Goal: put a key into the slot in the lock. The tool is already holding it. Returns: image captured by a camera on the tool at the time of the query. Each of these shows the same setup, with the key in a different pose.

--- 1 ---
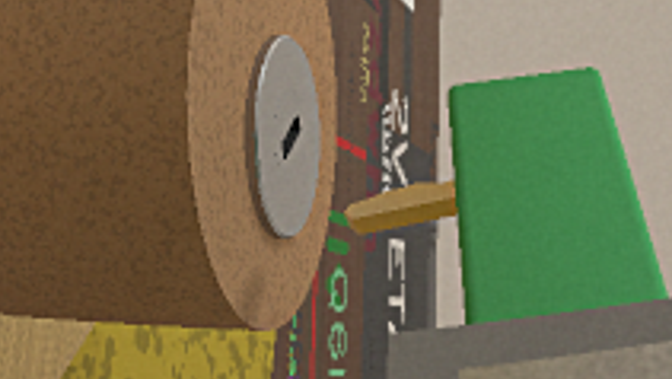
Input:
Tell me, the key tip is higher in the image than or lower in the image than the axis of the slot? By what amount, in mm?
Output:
11.5 mm lower
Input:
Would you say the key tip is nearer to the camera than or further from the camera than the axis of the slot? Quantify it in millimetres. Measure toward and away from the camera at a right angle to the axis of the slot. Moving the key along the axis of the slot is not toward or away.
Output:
4.5 mm nearer
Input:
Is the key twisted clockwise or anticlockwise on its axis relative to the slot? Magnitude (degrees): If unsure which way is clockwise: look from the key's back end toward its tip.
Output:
7° clockwise
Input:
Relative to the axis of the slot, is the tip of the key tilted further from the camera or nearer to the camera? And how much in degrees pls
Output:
17° further
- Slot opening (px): [290, 136]
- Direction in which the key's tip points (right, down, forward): [-0.84, 0.29, 0.46]

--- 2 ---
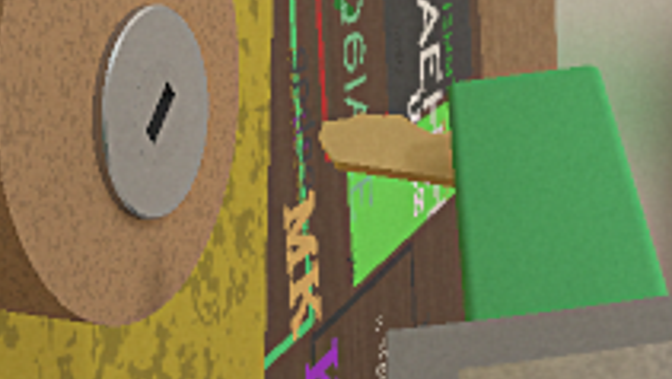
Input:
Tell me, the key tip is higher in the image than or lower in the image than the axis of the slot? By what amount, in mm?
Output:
2.0 mm lower
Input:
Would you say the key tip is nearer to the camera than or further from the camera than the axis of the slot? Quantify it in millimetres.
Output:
5.2 mm further
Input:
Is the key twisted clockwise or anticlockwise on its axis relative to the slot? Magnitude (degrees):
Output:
8° anticlockwise
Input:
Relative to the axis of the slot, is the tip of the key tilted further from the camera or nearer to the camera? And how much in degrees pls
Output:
4° nearer
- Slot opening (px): [160, 112]
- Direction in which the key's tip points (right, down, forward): [-0.96, -0.09, 0.28]

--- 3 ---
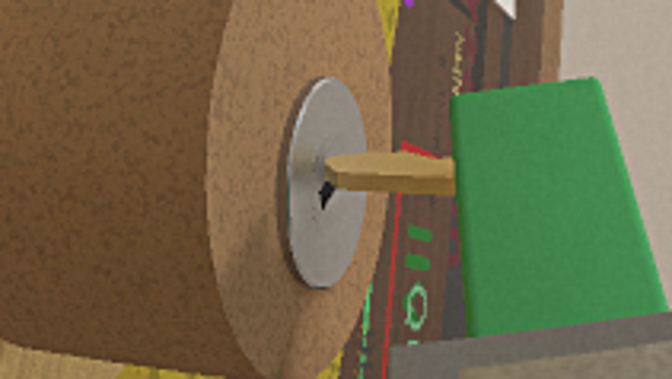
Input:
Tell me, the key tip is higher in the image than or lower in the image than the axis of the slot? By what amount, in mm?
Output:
2.2 mm higher
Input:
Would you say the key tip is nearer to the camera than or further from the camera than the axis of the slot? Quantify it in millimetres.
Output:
3.1 mm nearer
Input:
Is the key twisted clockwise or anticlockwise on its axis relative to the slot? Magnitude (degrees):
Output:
9° clockwise
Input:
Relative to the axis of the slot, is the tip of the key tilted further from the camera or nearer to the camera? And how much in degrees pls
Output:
0°
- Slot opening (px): [331, 183]
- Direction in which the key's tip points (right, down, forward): [-0.94, 0.02, 0.34]

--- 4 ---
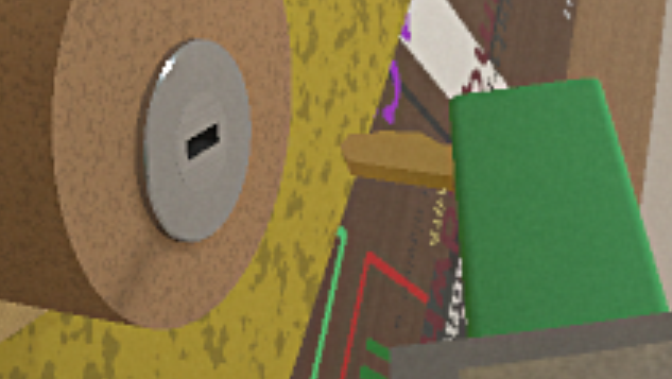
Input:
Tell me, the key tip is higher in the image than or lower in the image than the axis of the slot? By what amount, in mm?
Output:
1.0 mm higher
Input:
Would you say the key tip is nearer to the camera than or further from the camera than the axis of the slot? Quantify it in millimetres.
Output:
3.8 mm further
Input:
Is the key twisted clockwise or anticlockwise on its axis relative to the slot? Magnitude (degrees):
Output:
18° anticlockwise
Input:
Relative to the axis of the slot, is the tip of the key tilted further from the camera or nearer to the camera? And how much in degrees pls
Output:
8° further
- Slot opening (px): [202, 141]
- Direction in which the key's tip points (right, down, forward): [-0.85, -0.02, 0.53]

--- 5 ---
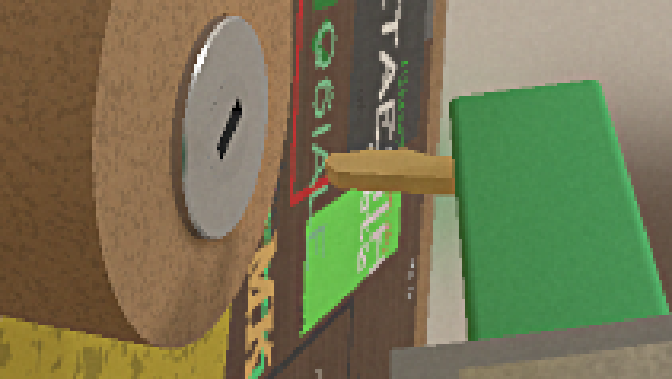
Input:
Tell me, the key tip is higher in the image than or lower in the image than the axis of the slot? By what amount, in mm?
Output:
3.4 mm lower
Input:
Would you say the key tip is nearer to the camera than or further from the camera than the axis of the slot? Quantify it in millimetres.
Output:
11.6 mm further
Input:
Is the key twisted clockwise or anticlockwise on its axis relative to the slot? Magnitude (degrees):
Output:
23° clockwise
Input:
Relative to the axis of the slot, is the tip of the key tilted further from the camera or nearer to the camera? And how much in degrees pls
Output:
6° further
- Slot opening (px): [229, 129]
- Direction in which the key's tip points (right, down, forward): [-0.94, 0.02, 0.34]

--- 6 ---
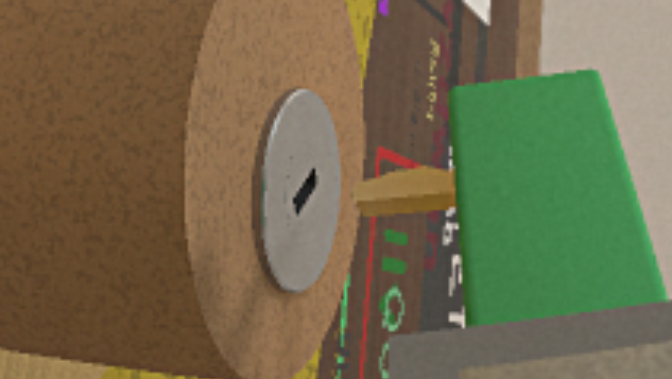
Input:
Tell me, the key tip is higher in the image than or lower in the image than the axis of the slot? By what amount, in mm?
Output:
0.0 mm
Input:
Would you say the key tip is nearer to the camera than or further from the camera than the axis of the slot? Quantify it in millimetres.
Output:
0.0 mm
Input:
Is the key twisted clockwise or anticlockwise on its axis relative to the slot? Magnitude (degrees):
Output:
0°
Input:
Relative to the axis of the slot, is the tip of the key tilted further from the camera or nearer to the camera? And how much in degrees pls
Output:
19° further
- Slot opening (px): [305, 191]
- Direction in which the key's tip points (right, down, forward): [-0.80, 0.21, 0.57]

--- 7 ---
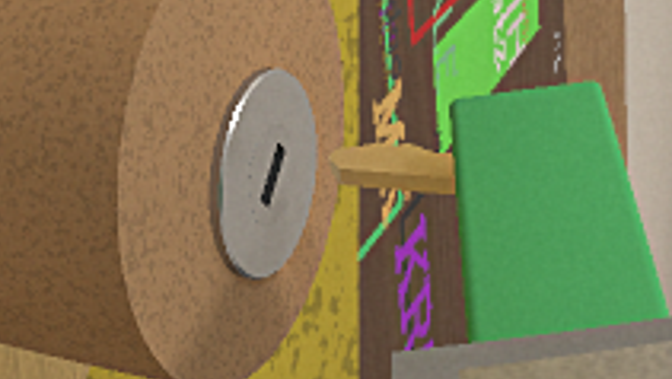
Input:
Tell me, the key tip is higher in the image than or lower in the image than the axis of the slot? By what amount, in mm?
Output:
3.1 mm higher
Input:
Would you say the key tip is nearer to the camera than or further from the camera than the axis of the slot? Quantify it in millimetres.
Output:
1.7 mm further
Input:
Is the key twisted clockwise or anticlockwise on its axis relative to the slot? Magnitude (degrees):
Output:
37° clockwise
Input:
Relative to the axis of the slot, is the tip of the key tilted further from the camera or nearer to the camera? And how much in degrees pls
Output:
2° further
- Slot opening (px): [272, 175]
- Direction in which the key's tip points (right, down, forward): [-0.91, 0.01, 0.41]

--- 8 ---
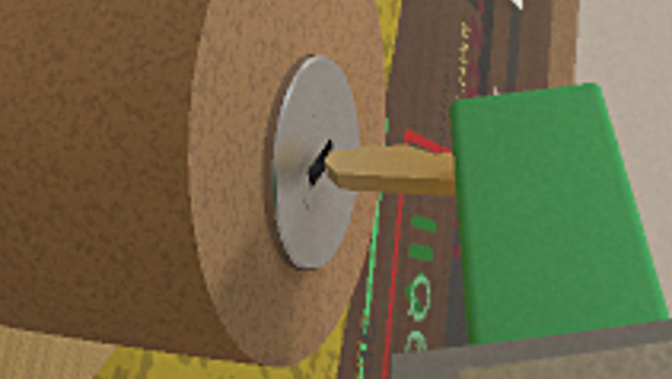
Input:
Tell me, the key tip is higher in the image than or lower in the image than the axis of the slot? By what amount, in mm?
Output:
0.0 mm
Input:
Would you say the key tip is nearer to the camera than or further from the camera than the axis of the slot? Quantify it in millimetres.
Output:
0.0 mm
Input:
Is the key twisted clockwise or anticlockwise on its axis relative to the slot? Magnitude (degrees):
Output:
0°
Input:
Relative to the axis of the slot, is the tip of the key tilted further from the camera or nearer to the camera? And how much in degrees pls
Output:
0°
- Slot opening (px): [320, 163]
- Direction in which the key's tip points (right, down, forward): [-0.94, 0.02, 0.34]
